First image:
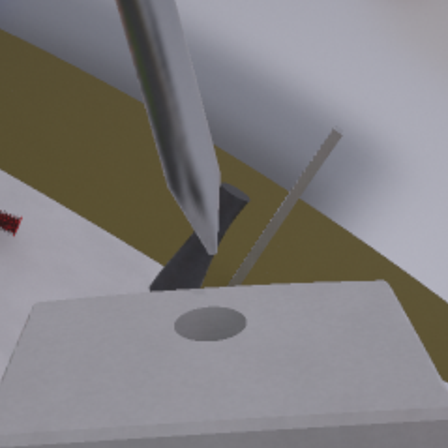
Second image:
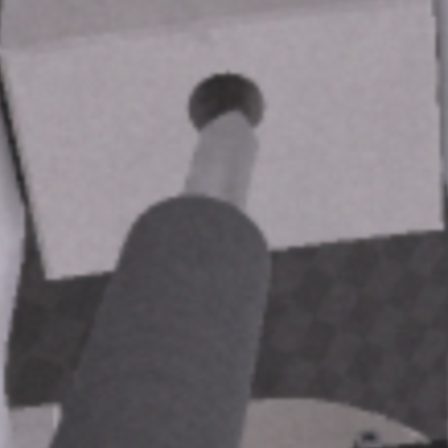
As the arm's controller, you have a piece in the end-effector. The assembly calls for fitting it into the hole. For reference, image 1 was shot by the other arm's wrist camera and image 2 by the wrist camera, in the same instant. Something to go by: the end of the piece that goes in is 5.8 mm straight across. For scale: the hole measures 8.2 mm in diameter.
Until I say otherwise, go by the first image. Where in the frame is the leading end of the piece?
[213, 253]
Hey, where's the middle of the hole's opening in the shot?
[210, 323]
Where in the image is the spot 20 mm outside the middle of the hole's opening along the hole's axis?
[198, 149]
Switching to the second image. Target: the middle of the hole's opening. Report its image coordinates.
[226, 107]
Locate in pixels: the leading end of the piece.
[237, 111]
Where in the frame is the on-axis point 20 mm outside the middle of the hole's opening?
[244, 197]
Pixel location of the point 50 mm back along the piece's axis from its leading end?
[168, 365]
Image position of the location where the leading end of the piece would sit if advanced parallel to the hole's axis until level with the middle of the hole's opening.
[230, 82]
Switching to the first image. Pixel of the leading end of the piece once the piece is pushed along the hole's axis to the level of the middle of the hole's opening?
[216, 311]
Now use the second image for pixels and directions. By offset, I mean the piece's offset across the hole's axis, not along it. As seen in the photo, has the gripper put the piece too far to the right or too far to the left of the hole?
It has put it too far to the right.
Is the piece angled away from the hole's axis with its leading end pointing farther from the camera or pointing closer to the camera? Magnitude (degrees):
Farther, 6°
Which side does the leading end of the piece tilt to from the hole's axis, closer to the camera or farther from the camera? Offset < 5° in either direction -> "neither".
Farther
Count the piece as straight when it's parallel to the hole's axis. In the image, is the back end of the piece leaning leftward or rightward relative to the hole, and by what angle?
Leftward, 10°
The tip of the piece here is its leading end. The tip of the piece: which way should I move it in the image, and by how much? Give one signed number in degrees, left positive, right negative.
10°
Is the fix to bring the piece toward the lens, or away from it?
Away from the lens, 2.8 mm.
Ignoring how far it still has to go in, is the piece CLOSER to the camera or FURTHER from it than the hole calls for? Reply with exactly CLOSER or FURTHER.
CLOSER
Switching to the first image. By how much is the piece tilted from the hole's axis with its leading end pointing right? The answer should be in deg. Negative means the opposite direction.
10
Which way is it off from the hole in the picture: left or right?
Right
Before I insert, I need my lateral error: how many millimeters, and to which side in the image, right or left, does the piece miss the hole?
0.8 mm, right
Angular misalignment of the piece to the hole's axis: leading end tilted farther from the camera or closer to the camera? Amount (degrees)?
Closer, 5°
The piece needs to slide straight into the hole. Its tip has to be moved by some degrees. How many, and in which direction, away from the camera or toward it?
5 degrees, away from the camera.
